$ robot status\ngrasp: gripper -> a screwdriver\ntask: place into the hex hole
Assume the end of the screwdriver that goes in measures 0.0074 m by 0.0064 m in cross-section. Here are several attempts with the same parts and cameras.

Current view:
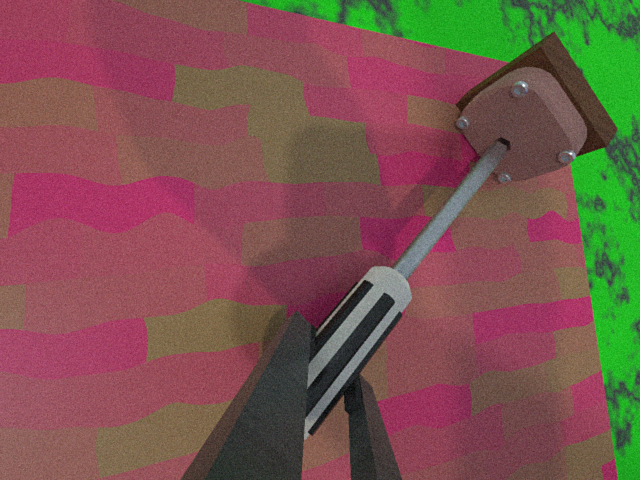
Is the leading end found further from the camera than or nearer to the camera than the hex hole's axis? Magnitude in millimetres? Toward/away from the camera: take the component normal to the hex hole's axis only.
0 mm
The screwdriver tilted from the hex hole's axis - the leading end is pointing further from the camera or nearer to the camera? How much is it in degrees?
0.0°
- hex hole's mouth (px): (502, 145)
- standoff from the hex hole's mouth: 2 mm

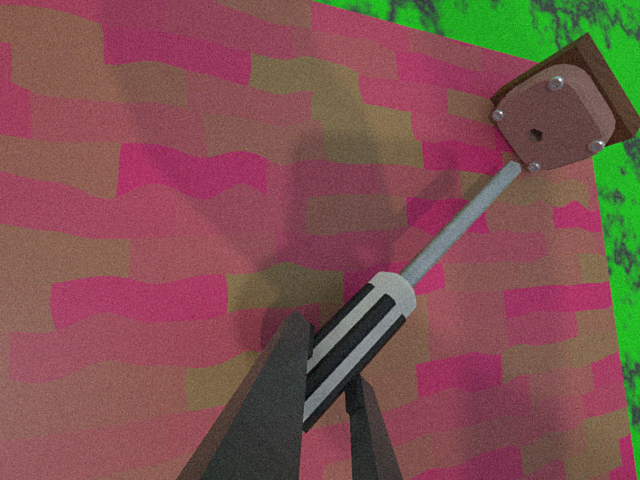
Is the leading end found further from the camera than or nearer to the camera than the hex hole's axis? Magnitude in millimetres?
3 mm nearer
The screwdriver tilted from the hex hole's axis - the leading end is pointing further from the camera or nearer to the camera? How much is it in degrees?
1.6° further
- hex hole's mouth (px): (534, 136)
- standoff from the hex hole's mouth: 28 mm

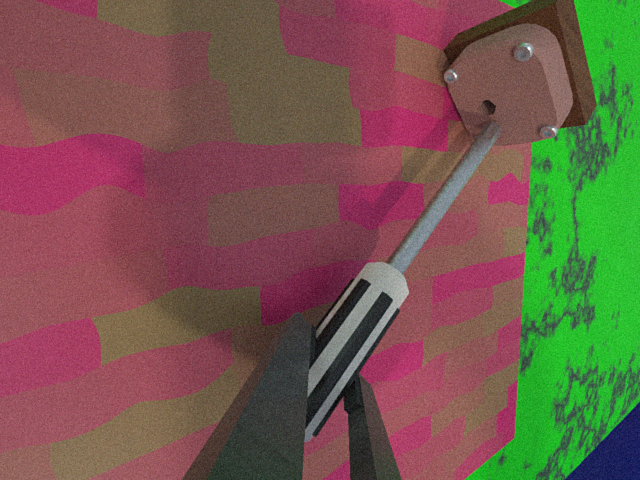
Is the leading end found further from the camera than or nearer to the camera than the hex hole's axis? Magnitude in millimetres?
5 mm further
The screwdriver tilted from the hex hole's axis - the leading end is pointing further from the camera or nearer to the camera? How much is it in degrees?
0.0°
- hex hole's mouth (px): (486, 108)
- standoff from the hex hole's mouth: 2 mm

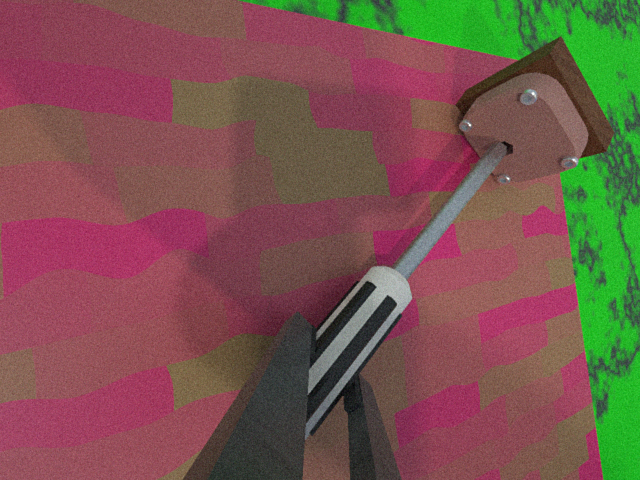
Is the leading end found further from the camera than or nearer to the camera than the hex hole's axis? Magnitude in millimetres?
1 mm nearer
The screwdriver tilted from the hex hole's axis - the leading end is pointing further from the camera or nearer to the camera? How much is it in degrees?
1.4° further
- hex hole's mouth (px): (504, 148)
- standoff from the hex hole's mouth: 2 mm

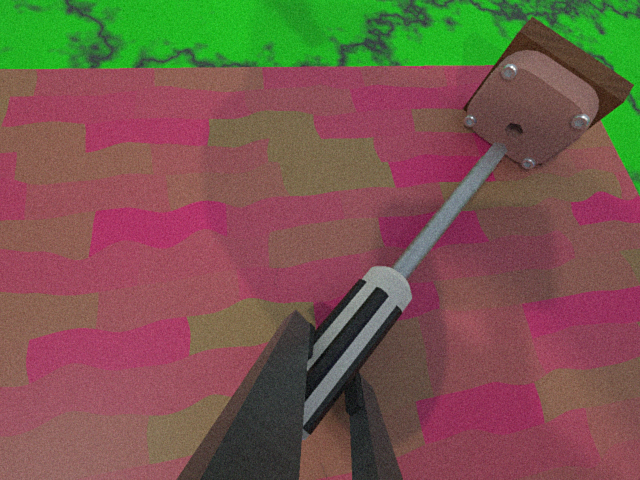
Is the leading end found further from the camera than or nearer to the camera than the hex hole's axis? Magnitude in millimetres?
2 mm further
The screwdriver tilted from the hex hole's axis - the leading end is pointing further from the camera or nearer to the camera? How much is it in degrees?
0.2° further
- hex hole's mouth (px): (513, 130)
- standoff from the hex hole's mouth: 11 mm

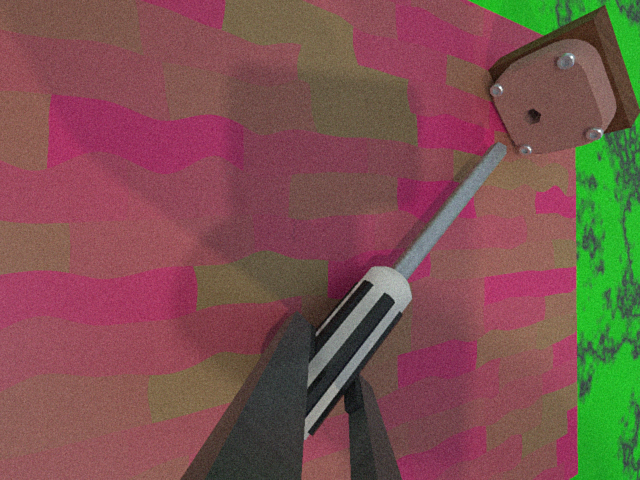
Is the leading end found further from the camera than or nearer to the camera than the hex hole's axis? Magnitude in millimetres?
3 mm further
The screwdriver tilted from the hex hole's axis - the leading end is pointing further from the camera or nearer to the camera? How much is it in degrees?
0.0°
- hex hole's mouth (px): (531, 116)
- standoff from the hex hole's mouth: 23 mm

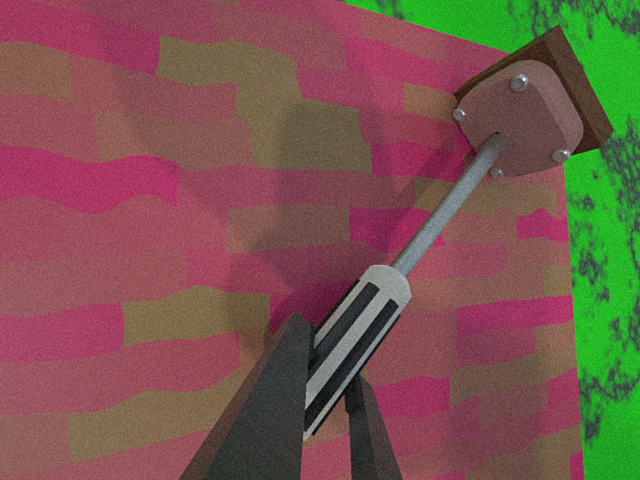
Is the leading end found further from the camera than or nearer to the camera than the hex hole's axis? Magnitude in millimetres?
1 mm nearer
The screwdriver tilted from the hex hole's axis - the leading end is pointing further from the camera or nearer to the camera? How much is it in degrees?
1.4° nearer
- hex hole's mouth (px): (497, 139)
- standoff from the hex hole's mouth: 0 mm
